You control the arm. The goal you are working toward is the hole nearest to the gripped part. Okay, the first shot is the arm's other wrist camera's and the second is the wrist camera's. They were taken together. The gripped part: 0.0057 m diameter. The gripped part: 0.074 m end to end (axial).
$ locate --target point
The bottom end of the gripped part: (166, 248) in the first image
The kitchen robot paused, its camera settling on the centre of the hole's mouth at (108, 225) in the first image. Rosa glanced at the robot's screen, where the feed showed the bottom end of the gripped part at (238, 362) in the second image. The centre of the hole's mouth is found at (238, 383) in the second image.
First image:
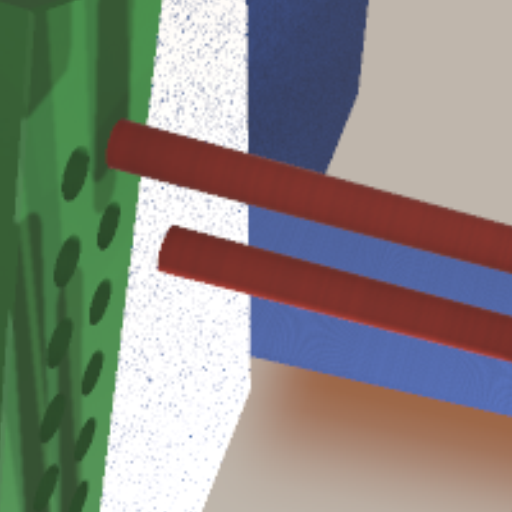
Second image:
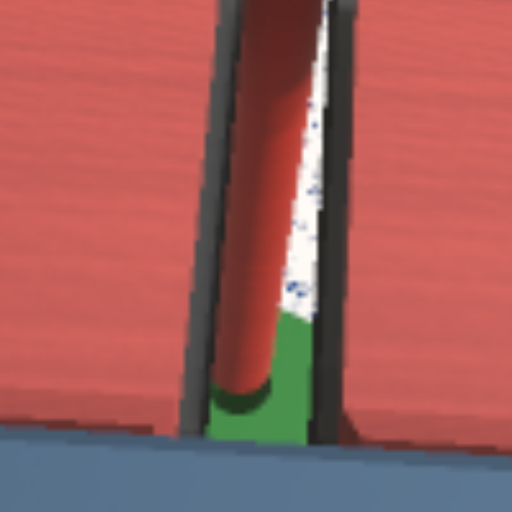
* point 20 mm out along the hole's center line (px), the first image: (288, 270)
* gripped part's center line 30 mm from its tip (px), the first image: (426, 316)
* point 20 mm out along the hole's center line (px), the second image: (244, 276)
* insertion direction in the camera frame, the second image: [-0.06, 0.68, 0.73]
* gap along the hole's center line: 6.7 mm
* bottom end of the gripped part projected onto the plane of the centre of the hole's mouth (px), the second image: (237, 396)
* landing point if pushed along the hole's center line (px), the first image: (104, 232)
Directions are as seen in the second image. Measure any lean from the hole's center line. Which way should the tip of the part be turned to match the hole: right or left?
Right
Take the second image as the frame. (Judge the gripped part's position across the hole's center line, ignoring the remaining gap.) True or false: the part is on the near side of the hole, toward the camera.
True
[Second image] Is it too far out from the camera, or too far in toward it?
Too far in toward the camera, 1.2 mm.
